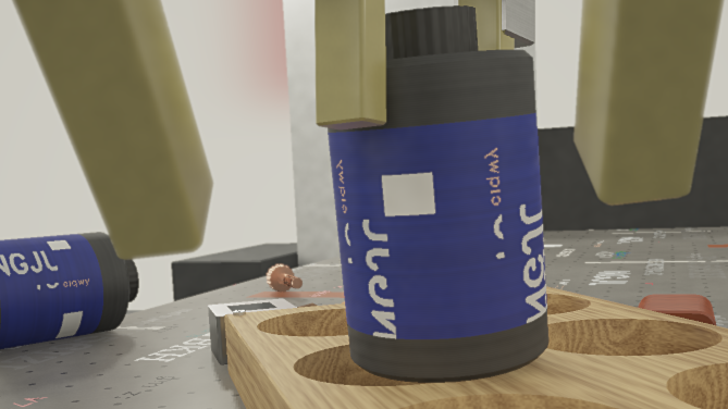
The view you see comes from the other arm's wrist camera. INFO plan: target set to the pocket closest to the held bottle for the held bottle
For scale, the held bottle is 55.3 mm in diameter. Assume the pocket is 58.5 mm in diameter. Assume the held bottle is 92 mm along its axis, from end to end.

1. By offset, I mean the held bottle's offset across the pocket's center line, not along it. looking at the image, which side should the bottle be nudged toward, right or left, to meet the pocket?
left

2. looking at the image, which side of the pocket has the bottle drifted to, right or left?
right

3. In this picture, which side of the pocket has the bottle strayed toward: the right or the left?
It has strayed toward the right.

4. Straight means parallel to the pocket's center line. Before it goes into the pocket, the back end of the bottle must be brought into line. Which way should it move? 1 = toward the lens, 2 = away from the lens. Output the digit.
2

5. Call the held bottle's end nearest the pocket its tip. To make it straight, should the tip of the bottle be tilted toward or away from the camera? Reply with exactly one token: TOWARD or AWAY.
TOWARD

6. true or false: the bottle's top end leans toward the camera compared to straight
true

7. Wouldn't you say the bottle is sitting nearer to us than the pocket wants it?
Yes

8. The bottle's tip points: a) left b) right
b

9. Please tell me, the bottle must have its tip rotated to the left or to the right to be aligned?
To the left.

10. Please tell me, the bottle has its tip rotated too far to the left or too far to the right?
Too far to the right.
